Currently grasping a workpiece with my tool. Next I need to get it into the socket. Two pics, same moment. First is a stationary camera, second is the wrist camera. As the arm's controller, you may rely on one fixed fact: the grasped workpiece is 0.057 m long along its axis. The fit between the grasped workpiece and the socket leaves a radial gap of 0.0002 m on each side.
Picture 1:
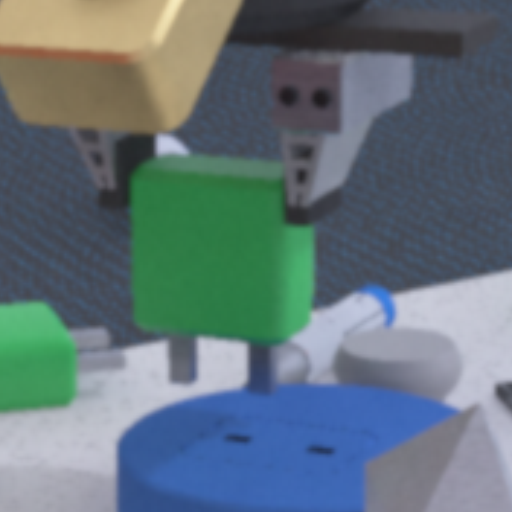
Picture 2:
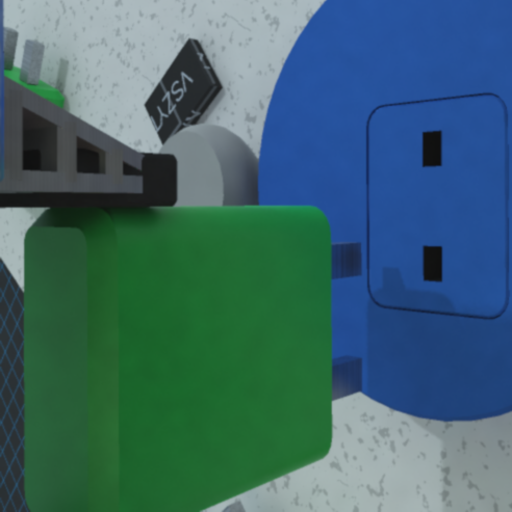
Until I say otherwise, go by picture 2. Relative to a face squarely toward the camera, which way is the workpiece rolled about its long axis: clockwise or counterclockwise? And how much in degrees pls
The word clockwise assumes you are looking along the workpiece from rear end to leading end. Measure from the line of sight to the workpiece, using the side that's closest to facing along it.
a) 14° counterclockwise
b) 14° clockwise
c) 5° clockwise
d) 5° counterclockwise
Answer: b
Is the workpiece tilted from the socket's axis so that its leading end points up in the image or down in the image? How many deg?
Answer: 0°
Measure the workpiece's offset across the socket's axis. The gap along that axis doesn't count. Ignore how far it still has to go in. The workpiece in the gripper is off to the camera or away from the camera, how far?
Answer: Away from the camera, 15.2 mm.
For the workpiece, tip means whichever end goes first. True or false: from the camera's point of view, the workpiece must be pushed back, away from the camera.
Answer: False
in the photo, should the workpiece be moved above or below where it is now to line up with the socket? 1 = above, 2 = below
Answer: 1
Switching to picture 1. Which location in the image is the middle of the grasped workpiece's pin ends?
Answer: (222, 388)
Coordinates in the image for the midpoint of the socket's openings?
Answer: (279, 444)
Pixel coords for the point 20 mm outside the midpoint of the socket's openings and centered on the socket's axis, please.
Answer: (279, 366)
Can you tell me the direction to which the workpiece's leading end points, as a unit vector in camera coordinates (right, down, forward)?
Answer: [0.05, 0.92, 0.38]
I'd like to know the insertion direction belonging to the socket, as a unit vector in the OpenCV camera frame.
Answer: [0.05, 0.92, 0.38]
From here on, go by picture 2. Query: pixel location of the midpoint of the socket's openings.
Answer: (432, 206)
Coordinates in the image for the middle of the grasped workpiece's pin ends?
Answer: (355, 315)
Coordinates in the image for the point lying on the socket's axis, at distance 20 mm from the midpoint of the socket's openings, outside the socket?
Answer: (363, 207)
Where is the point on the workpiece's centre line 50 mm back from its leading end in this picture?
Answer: (106, 365)
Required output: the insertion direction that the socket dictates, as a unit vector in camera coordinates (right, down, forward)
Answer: [0.60, 0.00, 0.80]
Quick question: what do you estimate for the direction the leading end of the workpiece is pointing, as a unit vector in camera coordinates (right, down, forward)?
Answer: [0.60, 0.00, 0.80]
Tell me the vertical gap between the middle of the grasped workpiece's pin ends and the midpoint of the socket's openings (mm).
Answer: 8.1 mm
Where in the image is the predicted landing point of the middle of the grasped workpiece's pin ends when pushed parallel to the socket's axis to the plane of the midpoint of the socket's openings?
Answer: (382, 310)
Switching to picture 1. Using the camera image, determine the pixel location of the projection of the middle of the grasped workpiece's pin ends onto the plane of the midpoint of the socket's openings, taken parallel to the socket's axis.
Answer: (222, 418)
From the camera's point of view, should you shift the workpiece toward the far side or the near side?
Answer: The near side
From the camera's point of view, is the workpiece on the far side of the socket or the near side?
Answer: The far side
